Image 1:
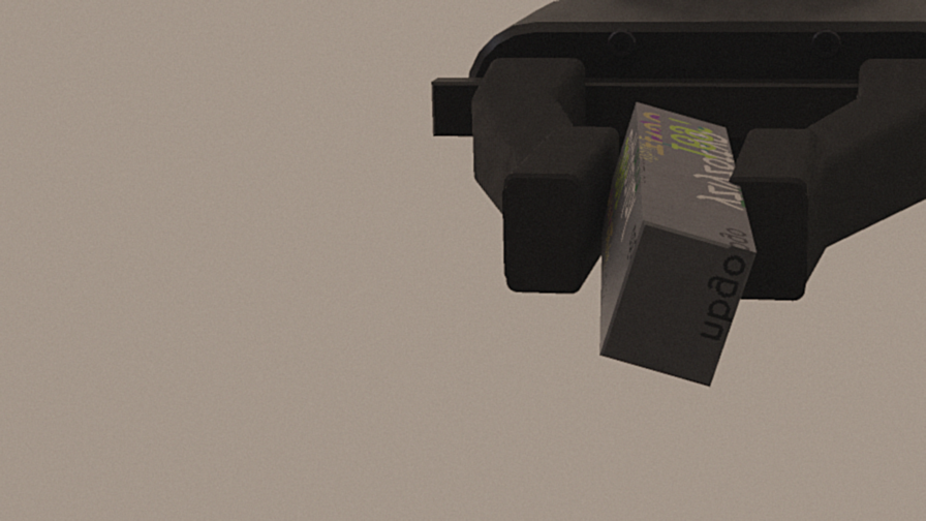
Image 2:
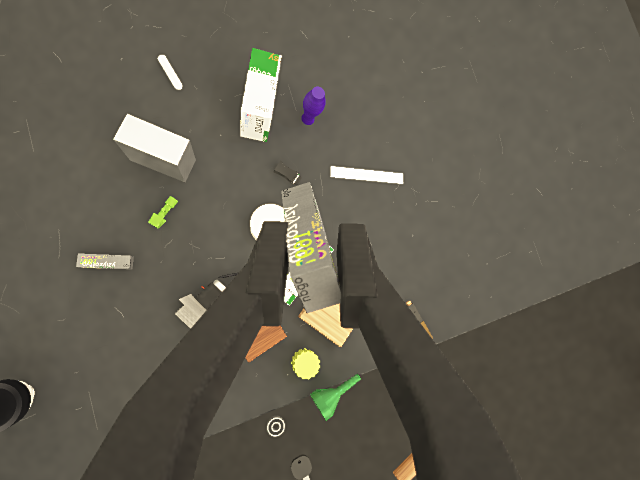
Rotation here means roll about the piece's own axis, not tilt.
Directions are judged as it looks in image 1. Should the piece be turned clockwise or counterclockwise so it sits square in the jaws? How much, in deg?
Counterclockwise, 17.8°
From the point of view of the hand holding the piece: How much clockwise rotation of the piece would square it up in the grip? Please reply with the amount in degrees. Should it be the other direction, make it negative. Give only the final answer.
17.8
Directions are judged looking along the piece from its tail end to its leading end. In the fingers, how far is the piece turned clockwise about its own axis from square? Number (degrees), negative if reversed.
-17.8
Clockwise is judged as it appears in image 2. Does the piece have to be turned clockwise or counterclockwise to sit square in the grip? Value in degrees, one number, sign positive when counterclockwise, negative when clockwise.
-17.8
